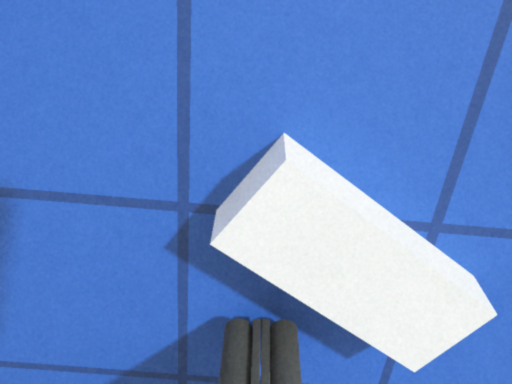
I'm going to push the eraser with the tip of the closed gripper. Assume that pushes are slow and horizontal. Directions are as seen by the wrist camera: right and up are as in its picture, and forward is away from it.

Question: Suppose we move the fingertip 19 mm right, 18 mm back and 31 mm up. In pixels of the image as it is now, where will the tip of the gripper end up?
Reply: (354, 218)

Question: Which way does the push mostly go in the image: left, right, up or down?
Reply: up

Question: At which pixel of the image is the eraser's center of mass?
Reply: (354, 261)

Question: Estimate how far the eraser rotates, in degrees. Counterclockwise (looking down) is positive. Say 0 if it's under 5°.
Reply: -33

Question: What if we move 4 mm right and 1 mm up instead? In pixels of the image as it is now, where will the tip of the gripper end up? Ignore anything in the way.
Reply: (277, 337)

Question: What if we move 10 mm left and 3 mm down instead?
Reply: (218, 352)

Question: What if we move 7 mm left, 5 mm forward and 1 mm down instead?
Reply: (233, 338)
